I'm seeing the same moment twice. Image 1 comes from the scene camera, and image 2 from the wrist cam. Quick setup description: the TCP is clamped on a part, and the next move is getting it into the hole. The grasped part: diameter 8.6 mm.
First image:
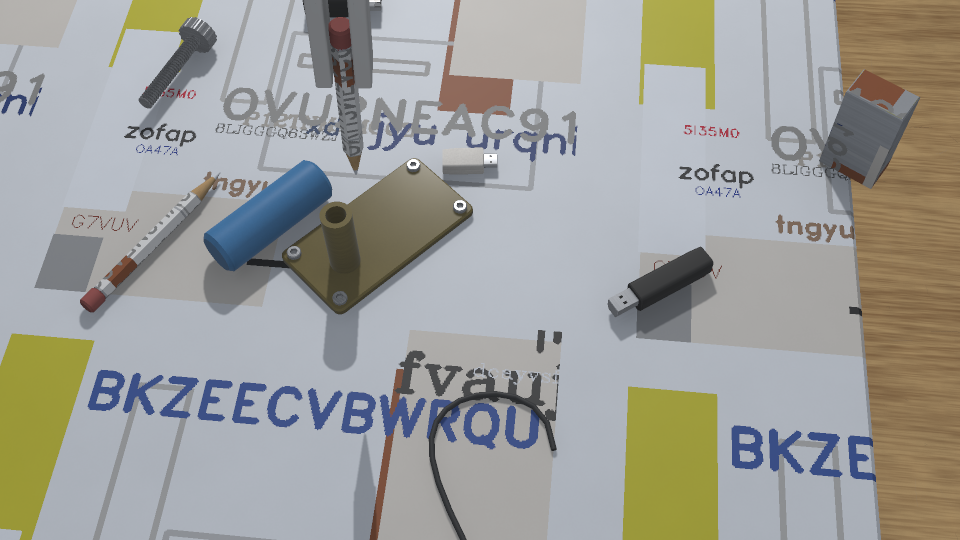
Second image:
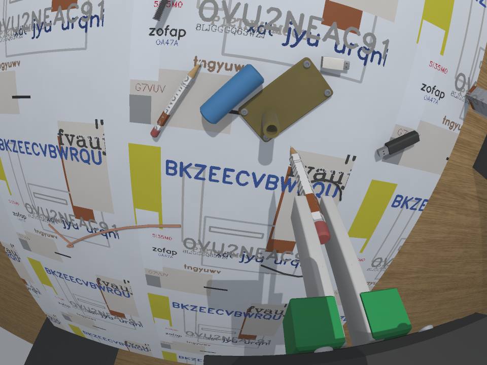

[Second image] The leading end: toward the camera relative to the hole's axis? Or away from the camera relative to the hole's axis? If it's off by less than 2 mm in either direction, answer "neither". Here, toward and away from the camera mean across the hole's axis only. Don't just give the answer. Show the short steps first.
The second image: leading end at (290, 146), hole at (271, 130)
The first image: leading end at (356, 173), hole at (335, 214)
Let g be the gap along the axis, d the offset away from the second image's camera, and s the offset to the right in the second image
s ≈ 11.5 mm
In the second image it looks 14.2 mm out along the axis: 0.35 g + 0.94 d - 0.07 s = 14.2
In the first image it looks 15.3 mm out along the axis: 0.58 g - 0.81 d + 0.08 s = 15.3
Solving: g = 31.0 mm, d = 4.4 mm
Answer: Away
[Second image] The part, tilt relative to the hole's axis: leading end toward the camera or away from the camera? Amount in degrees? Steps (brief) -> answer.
If it were straight, the part would be seen about 25° from end-on
It's seen about 29° from end-on
Its tail end leans 29 - 25 = 4° away from the camera, so its leading end points toward the camera
Answer: Toward, 4°
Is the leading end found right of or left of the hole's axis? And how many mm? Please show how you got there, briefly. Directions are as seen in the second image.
Leading end at (290, 146), hole at (271, 130)
Gap along the axis ≈ 31.0 mm
Pushed straight in, it lands at (286, 131)
Its miss has a component of 13.5 px right
Scale that way ≈ 1.17 px/mm
Offset = 13.5 / 1.17 = 11.5 mm
Answer: Right, 11.5 mm
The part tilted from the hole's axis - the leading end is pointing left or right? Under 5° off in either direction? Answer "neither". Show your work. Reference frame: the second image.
Leading end at (290, 146)
50 mm back along its center line: (304, 184)
If it were straight, that would be at (301, 180)
The difference has a component of 2.2 px right
At about 1.69 px/mm, that's 2.2 / 1.69 = 1.3 mm
Its tail end leans asin(1.3 / 50) = 1° that way, so its leading end points left
Answer: neither
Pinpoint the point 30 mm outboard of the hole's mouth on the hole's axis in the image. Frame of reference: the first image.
(327, 174)
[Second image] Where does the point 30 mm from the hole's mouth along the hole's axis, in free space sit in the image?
(274, 143)
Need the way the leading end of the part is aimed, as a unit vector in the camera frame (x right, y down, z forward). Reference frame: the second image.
[-0.01, -0.57, 0.82]
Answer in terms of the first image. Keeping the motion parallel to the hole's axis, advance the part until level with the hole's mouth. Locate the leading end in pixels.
(363, 215)
